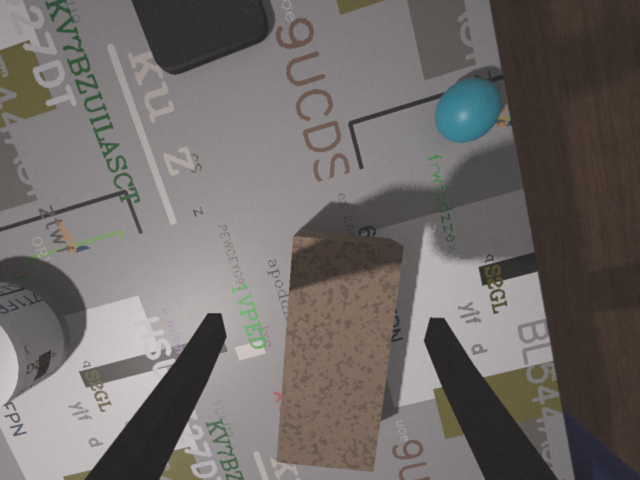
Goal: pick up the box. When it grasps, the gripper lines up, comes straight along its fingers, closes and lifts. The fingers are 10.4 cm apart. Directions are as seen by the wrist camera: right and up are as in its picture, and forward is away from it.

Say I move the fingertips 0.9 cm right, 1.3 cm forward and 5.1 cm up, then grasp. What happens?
The fingers miss it, and close on air.

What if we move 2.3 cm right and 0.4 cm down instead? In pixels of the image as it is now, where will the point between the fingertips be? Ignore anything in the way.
[368, 336]

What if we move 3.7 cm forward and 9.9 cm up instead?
[323, 157]
